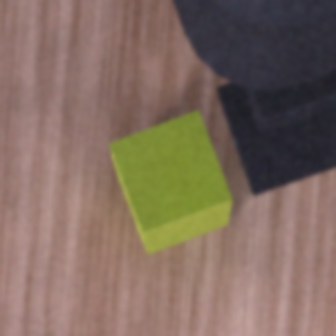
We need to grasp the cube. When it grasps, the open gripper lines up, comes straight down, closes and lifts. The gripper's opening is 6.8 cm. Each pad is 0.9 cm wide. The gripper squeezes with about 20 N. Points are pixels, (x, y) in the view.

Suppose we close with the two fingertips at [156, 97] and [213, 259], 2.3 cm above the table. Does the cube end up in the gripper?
Yes
